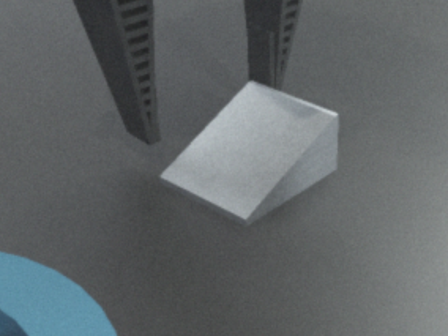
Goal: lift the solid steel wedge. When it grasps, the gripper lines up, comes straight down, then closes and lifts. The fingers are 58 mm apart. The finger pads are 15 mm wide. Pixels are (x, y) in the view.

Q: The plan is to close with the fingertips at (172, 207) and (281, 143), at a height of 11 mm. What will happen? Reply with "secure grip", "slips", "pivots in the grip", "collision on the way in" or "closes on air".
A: collision on the way in
